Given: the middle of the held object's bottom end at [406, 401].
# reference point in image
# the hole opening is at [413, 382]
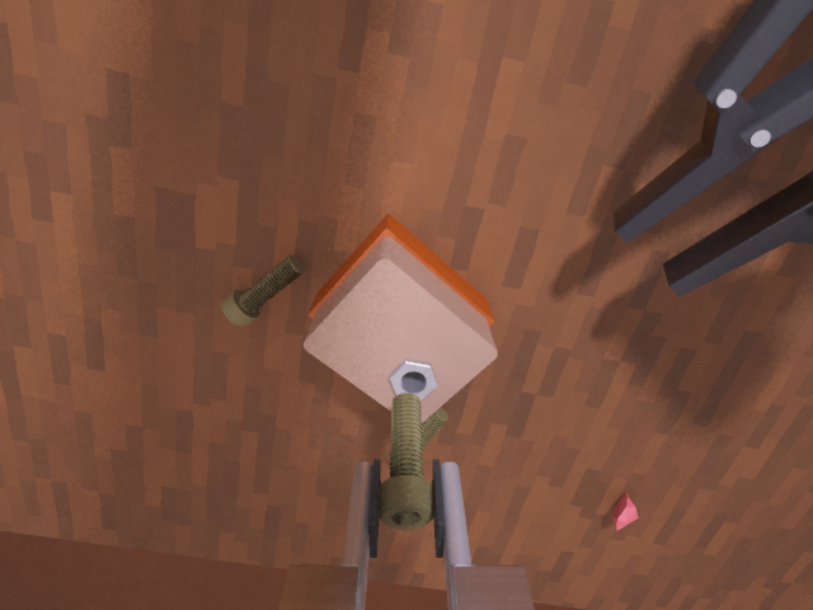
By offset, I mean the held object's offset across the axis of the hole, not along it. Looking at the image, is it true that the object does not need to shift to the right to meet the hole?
No
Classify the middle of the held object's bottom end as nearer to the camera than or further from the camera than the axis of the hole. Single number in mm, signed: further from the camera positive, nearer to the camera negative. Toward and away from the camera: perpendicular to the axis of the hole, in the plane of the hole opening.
-7
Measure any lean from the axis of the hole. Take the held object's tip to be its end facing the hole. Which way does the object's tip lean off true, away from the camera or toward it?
Toward
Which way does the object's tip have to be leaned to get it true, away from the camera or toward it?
Away
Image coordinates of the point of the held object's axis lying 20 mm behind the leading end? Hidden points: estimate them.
[406, 453]
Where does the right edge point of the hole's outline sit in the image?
[426, 382]
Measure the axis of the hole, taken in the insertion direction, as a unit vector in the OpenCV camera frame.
[0.00, -0.42, 0.91]
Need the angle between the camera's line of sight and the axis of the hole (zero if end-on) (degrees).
34°
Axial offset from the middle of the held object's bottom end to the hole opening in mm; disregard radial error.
21 mm
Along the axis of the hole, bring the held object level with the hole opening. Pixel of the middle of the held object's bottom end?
[406, 367]
